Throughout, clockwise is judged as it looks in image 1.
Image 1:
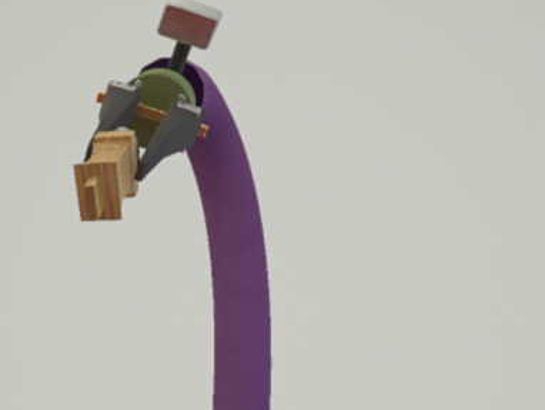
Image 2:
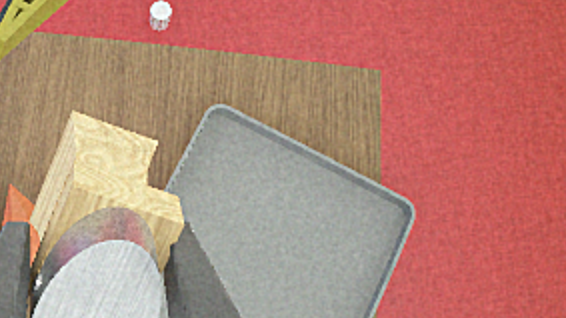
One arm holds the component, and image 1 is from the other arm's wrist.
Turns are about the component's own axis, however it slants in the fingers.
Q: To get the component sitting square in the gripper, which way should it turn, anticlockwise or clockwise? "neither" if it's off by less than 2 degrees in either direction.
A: clockwise

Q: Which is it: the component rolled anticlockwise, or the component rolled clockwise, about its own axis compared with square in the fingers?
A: anticlockwise
